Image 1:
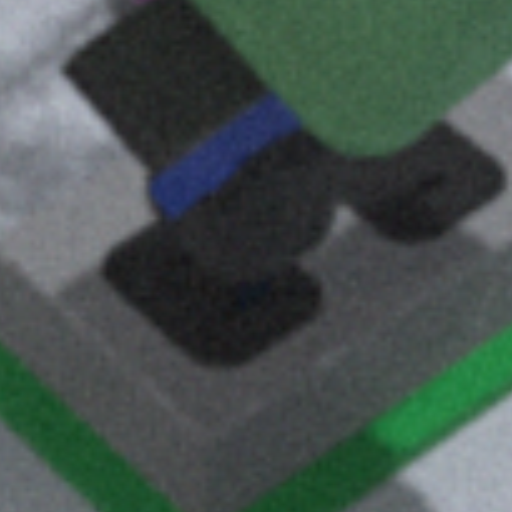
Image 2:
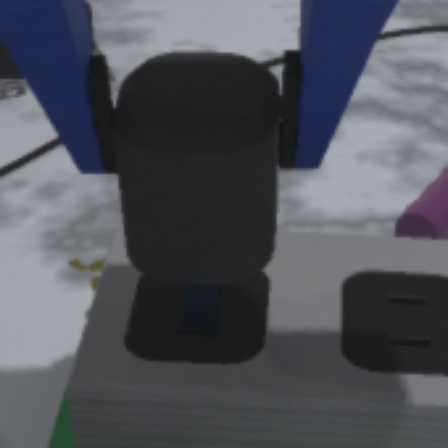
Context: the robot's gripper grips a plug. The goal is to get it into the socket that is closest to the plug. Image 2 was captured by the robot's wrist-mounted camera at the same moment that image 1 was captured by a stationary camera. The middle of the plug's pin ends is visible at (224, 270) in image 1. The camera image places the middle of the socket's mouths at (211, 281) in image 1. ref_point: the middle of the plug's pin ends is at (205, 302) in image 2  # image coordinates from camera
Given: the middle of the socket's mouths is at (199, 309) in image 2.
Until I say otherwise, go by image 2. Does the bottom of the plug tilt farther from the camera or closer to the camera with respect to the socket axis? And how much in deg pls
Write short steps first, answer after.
If it were straight, the plug would be seen about 54° from end-on
It's seen about 44° from end-on
Its upper end leans 54 - 44 = 10° closer to the camera, so its bottom points farther from the camera
So: Farther, 10°
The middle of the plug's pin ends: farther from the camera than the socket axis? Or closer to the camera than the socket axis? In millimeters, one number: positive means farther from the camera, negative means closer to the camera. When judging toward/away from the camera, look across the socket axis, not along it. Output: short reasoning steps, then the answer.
Image 2: bottom at (205, 302), socket at (199, 309)
Image 1: bottom at (224, 270), socket at (211, 281)
Let g be the gap along the axis, d the offset away from image 2's camera, and s the offset to the right in image 2
s ≈ 1.2 mm
In image 2 it looks 1.2 mm out along the axis: 0.81 g + 0.59 d = 1.2
In image 1 it looks 2.0 mm across the axis (right is positive): -0.74 d + 0.67 s = 2.0
Solving: g = 2.7 mm, d = -1.6 mm
So: -1.6
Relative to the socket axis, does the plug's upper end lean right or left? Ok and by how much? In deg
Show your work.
Bottom at (205, 302)
30 mm back along its center line: (200, 172)
If it were straight, that would be at (201, 155)
The difference has a component of 2.0 px left
At about 6.19 px/mm, that's 2.0 / 6.19 = 0.3 mm
Its upper end leans asin(0.3 / 30) = 1° that way, so its bottom points right
So: Left, 1°
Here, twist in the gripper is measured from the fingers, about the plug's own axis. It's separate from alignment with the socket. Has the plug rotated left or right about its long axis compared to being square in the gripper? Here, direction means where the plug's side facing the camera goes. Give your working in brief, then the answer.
Across its bottom, its midline runs from (188, 301) to (222, 303)
Square in the fingers, that would run from (188, 302) to (222, 301)
So it's rolled about 5° left
So: Left
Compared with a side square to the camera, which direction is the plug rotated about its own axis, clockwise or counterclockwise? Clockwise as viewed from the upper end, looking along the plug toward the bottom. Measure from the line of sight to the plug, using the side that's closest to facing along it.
Clockwise
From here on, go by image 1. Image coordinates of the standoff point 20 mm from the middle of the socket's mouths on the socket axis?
(212, 190)
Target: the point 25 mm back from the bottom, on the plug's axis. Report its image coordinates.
(246, 171)
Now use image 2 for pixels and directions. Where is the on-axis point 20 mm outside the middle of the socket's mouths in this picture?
(196, 216)
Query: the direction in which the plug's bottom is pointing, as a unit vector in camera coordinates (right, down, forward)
[0.01, 0.57, 0.82]
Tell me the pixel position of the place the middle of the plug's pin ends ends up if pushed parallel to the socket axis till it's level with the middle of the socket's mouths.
(205, 314)
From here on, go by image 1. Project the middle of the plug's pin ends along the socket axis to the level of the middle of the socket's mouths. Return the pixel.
(224, 283)
